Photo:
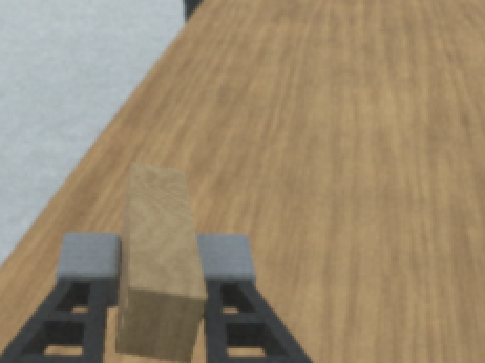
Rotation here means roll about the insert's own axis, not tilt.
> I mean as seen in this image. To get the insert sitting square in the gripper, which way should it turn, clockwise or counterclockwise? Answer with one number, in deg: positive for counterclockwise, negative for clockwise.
+11
